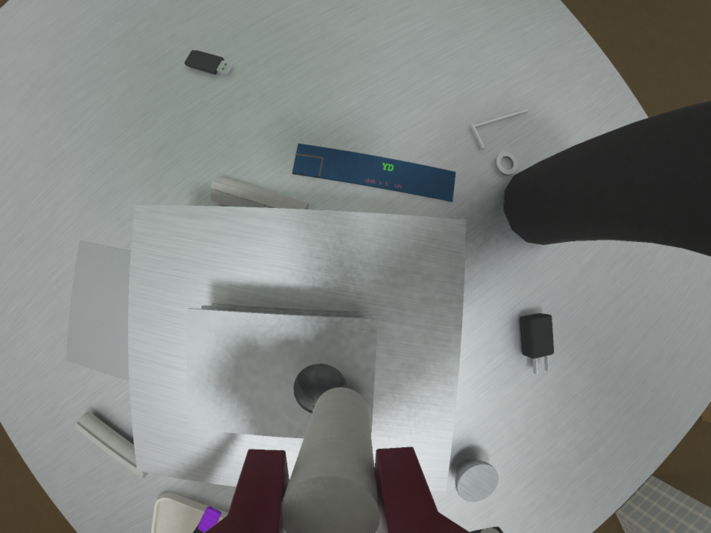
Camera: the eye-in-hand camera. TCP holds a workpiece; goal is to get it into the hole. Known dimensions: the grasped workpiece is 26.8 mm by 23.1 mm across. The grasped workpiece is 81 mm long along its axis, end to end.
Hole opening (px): (320, 389)
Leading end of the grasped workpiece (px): (341, 413)
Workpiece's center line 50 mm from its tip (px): (335, 462)
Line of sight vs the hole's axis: 16°
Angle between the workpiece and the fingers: 24°
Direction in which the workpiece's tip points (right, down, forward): [0.00, 0.05, 1.00]
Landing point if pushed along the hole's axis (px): (340, 407)
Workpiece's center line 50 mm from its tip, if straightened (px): (346, 464)
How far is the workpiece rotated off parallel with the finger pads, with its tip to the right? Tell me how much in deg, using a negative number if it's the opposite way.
4
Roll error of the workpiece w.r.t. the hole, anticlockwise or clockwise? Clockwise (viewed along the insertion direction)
Anticlockwise
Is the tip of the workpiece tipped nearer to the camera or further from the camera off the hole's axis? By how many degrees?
Further, 1°
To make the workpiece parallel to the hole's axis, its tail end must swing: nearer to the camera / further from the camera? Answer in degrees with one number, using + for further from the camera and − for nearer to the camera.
1
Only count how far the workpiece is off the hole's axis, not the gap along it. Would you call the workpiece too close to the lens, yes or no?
No
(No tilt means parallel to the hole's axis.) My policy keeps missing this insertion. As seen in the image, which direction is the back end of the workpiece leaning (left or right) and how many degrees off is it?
Left, 4 degrees
